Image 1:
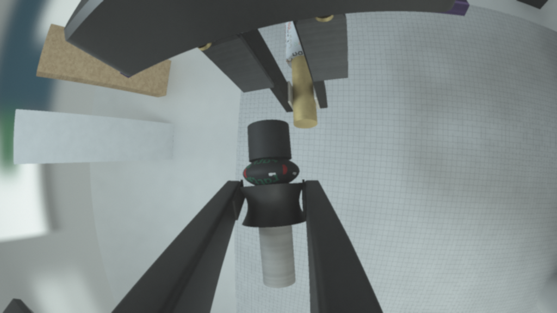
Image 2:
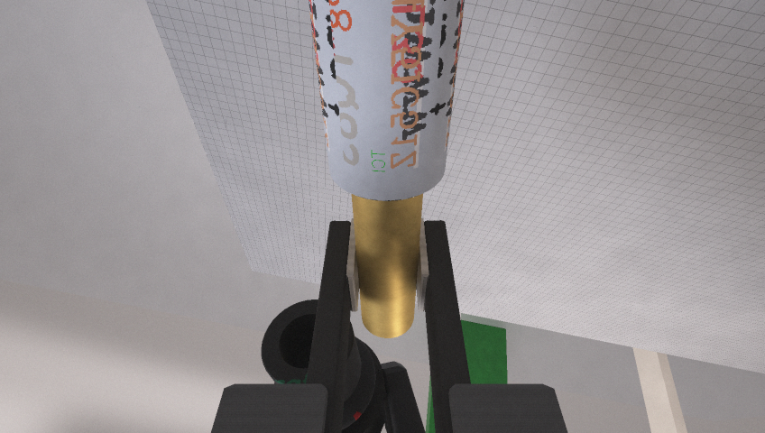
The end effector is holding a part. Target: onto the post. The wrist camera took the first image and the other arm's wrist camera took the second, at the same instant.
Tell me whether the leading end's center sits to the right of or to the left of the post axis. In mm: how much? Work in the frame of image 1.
left, 20 mm
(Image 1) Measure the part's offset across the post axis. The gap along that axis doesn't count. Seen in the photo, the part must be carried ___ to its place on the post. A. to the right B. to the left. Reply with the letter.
A
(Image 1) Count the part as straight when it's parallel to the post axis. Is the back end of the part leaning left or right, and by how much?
Right, 4°
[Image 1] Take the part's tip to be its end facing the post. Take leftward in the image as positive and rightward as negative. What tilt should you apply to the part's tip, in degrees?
-4°
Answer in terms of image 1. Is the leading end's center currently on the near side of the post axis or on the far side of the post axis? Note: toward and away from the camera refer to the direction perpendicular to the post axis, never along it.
near side
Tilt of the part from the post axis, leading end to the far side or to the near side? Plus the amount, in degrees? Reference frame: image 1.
near side, 6°
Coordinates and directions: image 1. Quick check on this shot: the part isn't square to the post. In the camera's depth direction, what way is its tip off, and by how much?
Toward the camera, 6°
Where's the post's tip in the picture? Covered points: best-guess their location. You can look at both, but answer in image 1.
[305, 124]
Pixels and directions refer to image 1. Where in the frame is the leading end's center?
[268, 126]
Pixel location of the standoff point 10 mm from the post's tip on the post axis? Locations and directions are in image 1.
[306, 141]
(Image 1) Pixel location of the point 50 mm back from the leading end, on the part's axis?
[274, 223]
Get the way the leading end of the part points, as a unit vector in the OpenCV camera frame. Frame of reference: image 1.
[-0.07, -0.98, 0.18]
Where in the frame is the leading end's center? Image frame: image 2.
[307, 339]
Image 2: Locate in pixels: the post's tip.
[387, 314]
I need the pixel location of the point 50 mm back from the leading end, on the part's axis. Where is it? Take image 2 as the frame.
[338, 405]
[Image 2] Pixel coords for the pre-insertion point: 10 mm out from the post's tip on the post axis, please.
[387, 337]
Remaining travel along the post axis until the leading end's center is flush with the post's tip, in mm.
1 mm
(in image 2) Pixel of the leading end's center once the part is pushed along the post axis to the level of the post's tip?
[306, 336]
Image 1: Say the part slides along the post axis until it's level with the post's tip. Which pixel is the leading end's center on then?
[268, 123]
